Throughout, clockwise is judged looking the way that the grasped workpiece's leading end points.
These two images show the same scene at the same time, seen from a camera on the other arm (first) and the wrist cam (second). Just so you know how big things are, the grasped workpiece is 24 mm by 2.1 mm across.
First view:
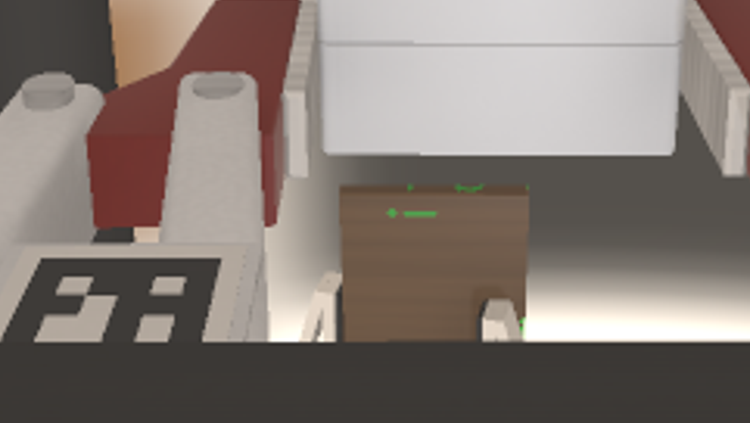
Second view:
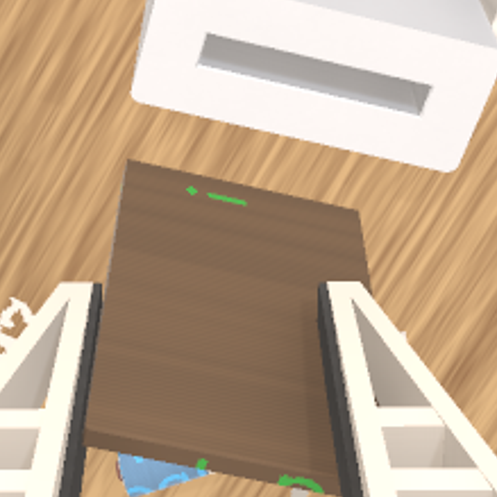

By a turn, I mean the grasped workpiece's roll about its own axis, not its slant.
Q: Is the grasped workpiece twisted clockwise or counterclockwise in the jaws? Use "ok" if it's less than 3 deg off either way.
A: Clockwise
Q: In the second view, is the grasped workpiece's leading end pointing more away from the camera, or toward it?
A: Away
